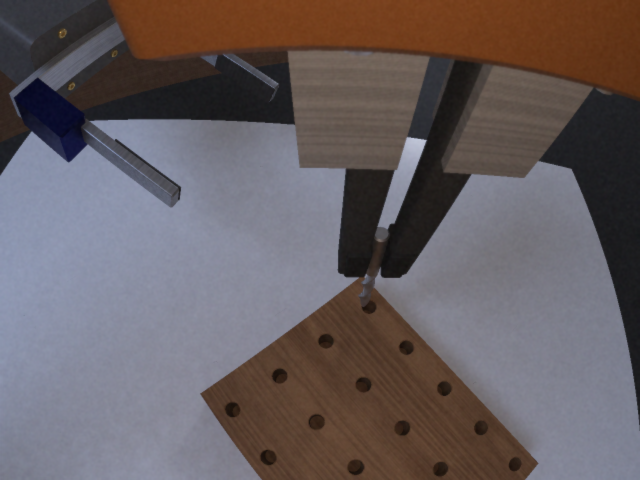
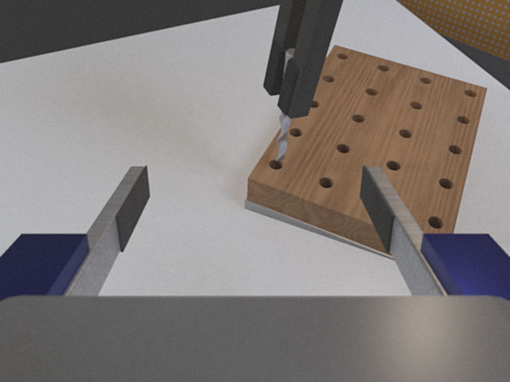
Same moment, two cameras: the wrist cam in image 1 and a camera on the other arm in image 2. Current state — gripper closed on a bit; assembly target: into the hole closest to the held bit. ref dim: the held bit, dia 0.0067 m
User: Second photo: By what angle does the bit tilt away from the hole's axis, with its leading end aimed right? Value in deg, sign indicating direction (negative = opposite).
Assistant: 0
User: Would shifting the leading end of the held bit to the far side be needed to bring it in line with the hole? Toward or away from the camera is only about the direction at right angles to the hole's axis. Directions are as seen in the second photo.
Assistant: Yes
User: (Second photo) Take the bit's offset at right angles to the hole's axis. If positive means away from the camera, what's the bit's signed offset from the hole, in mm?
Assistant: -3.8 mm
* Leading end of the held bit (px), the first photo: [363, 301]
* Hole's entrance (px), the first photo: [369, 306]
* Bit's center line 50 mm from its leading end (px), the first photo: [374, 258]
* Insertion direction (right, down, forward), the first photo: [0.01, 0.51, 0.86]
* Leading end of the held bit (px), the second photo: [280, 159]
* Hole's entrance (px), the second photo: [276, 164]
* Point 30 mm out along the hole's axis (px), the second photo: [280, 126]
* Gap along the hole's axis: 8.5 mm
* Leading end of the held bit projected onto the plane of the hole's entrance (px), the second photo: [279, 169]
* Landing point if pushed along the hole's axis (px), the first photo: [361, 306]
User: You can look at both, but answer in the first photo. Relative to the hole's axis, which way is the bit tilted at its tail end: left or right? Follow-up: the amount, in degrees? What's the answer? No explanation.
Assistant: 0°
